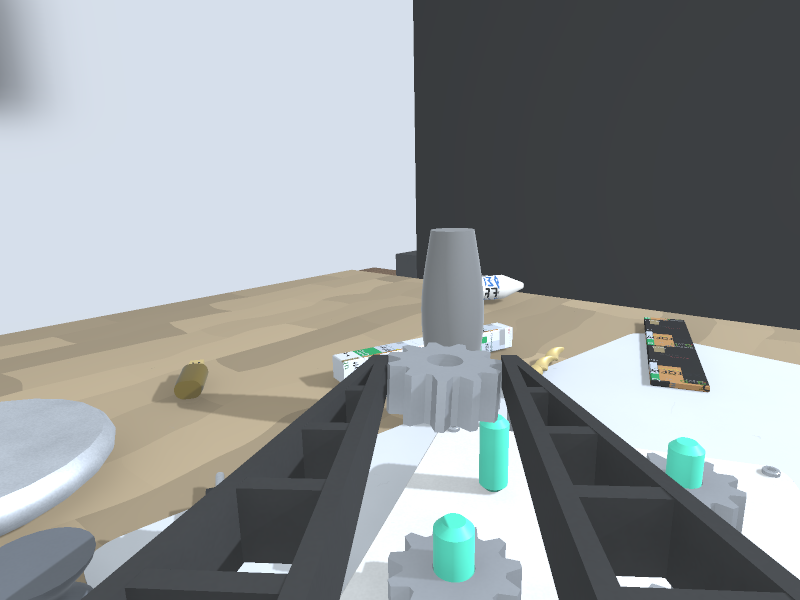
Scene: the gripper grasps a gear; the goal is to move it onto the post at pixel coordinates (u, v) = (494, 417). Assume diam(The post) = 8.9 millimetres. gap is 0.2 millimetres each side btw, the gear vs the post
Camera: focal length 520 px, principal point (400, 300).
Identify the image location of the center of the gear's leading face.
(442, 406)
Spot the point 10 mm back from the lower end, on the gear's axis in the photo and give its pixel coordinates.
(444, 369)
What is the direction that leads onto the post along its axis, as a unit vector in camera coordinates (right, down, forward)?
[0.02, 0.98, 0.22]
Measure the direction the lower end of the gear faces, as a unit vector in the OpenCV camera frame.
[-0.03, 0.97, 0.22]
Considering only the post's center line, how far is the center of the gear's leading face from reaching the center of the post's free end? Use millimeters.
14 mm
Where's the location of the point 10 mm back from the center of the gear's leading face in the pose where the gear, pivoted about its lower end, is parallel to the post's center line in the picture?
(442, 369)
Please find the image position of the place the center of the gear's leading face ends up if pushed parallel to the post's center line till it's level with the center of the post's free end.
(442, 455)
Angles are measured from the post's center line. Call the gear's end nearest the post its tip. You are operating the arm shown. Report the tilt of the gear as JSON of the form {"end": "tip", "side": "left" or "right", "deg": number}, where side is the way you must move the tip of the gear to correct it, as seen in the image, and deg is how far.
{"end": "tip", "side": "right", "deg": 3}
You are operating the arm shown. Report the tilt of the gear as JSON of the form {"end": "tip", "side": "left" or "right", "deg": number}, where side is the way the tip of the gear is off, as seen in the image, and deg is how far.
{"end": "tip", "side": "left", "deg": 3}
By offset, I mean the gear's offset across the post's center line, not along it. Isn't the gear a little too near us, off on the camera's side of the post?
Yes
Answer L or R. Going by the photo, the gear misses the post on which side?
L
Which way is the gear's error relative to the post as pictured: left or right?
Left
